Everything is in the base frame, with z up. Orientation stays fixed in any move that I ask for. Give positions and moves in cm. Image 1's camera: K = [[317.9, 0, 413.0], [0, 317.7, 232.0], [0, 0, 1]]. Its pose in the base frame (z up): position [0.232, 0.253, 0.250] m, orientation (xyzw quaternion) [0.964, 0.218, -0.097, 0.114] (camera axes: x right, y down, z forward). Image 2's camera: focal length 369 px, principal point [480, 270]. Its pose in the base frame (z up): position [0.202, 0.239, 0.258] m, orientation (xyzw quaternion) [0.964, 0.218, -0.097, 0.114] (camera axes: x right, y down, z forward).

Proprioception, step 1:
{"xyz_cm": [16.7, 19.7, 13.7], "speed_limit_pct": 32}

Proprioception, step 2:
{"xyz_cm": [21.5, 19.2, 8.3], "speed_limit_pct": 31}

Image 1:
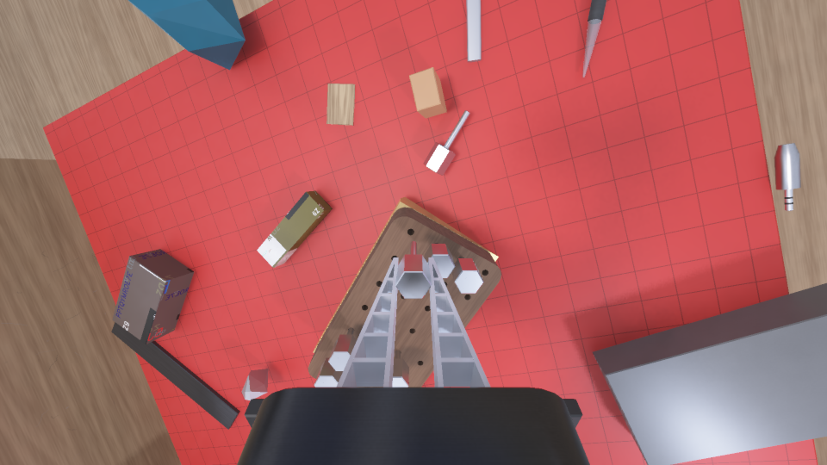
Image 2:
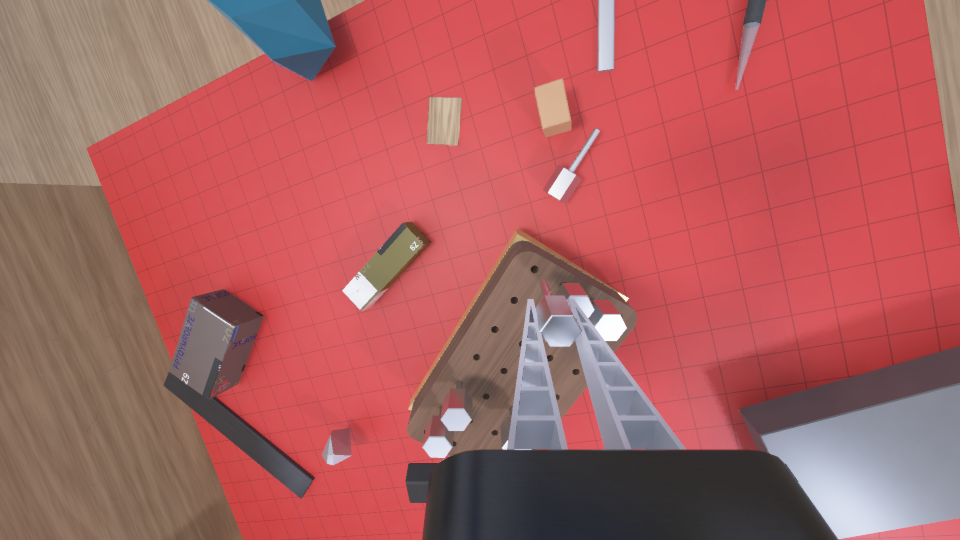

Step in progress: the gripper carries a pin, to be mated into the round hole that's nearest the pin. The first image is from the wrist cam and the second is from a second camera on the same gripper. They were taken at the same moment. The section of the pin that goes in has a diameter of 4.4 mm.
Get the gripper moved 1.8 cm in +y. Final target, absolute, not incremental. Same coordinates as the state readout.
[21.5, 21.0, 8.3]
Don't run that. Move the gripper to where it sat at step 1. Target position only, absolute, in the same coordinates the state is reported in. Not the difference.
[16.7, 19.7, 13.7]
